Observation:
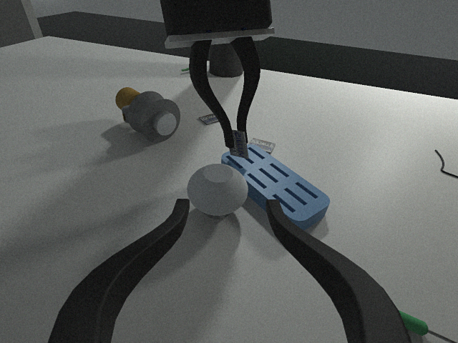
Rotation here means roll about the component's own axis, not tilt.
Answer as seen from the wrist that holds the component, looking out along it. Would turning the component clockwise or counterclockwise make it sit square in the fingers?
clockwise
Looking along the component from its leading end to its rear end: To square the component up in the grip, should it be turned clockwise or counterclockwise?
counterclockwise
